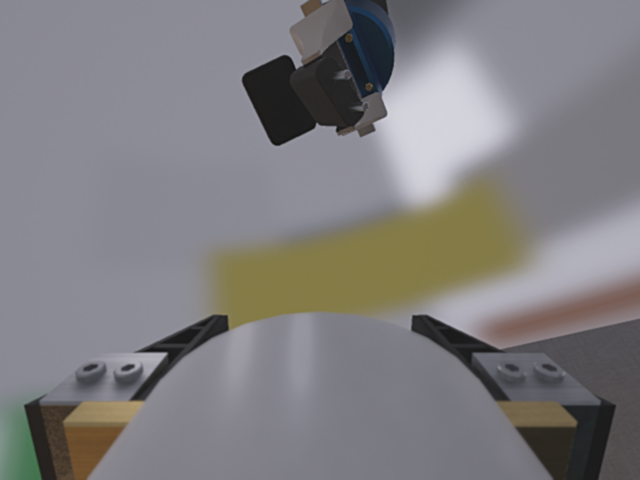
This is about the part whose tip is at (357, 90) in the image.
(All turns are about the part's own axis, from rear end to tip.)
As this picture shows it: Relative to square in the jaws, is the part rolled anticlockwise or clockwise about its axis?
Anticlockwise

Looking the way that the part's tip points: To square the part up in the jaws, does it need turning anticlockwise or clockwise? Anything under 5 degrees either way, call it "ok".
Anticlockwise

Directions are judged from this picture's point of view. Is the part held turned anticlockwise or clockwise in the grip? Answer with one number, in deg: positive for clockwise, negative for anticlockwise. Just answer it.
-8

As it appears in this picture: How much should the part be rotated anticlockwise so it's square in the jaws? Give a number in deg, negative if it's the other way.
-8
